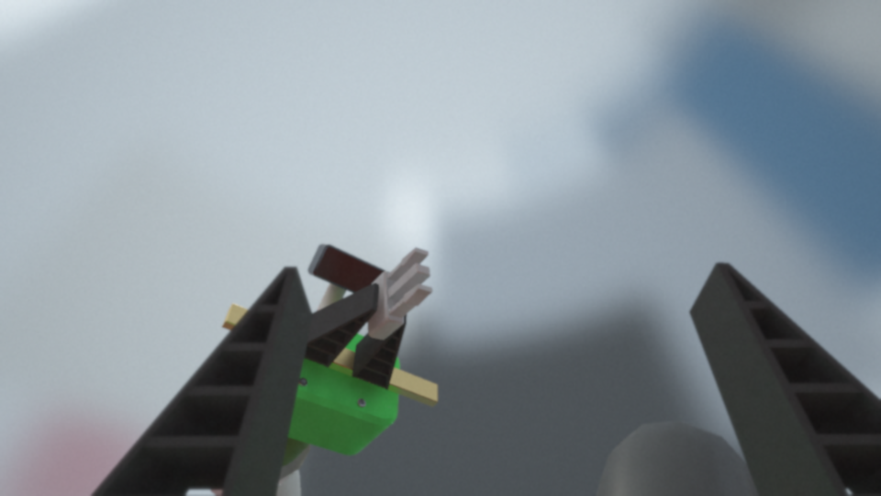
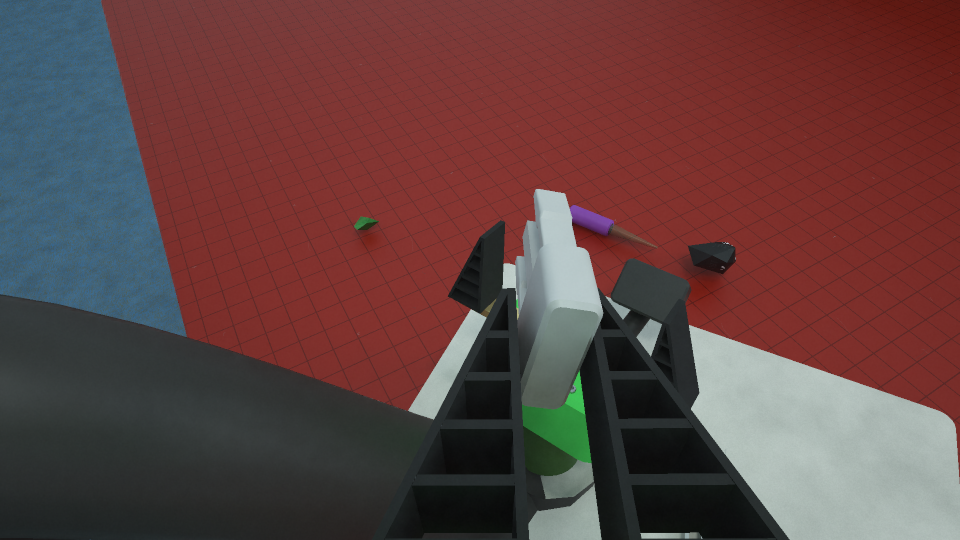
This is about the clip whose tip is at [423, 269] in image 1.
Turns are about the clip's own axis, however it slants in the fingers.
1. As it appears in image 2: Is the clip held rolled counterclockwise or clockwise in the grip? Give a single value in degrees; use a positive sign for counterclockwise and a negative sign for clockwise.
-12

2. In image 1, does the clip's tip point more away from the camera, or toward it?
Toward

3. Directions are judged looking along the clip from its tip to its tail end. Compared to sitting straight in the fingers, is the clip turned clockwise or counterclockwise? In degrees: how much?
12 deg counterclockwise
